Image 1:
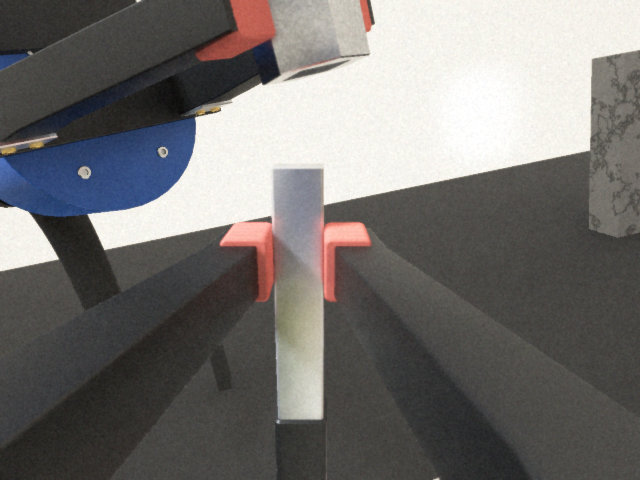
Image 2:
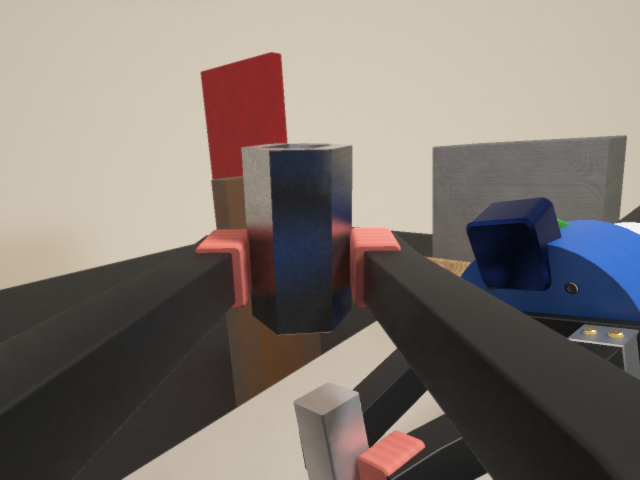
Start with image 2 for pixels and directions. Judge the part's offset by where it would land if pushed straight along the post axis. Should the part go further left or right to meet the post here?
right

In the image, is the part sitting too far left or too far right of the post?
Left

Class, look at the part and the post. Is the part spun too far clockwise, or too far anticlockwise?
anticlockwise

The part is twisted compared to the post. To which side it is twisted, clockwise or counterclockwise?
Counterclockwise

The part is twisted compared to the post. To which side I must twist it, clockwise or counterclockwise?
Clockwise

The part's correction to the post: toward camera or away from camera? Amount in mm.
Toward camera, 4 mm.

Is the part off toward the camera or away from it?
away

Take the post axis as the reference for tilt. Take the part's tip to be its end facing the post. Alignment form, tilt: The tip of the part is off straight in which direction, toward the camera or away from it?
The tip is off straight by 12° away from the camera.

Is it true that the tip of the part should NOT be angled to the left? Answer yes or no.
yes

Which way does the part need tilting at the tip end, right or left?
Right

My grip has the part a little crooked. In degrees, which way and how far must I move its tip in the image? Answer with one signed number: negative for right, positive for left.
-9°
